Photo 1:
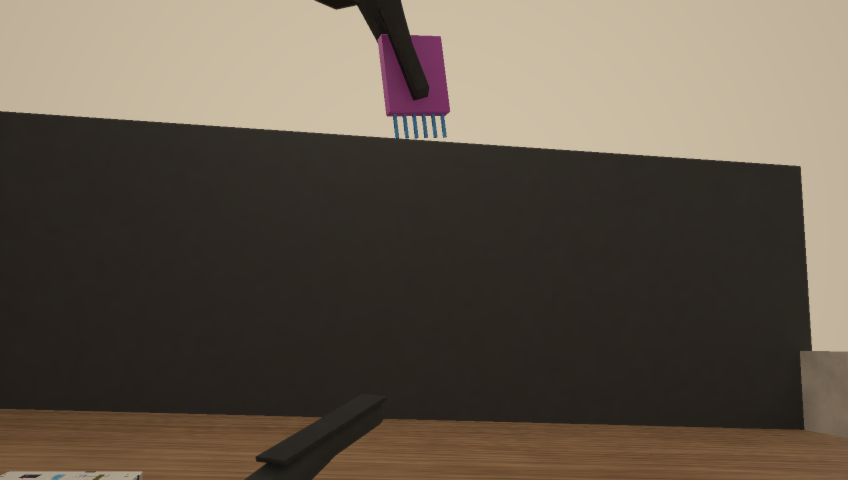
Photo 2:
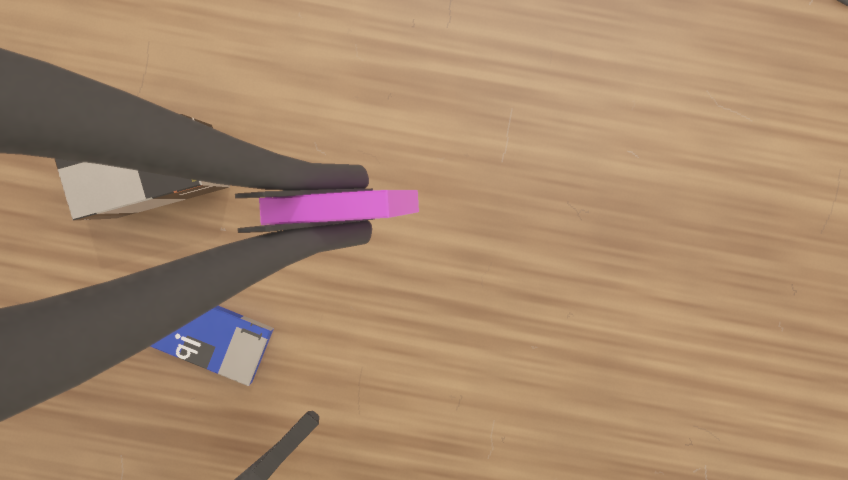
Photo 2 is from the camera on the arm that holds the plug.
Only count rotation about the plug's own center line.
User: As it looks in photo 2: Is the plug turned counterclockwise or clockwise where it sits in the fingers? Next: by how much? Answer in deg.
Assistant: 0°
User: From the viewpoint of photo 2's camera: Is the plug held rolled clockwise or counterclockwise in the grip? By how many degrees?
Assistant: 0°
